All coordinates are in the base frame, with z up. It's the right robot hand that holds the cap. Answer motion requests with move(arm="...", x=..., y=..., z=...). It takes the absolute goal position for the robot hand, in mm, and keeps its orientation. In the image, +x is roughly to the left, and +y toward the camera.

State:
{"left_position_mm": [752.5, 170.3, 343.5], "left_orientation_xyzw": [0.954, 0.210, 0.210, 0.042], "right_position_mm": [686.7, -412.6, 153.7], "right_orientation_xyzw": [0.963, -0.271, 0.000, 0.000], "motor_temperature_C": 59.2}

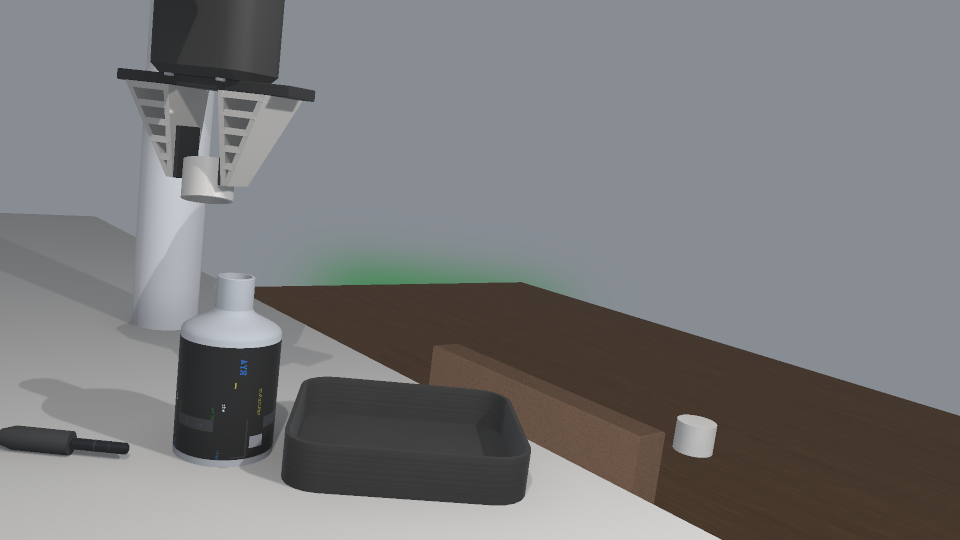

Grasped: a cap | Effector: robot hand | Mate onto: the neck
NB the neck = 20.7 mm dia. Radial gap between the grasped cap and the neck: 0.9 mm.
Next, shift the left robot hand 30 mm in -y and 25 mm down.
move(arm="left", x=752.5, y=140.3, z=318.5)
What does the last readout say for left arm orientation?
[0.954, 0.210, 0.210, 0.042]
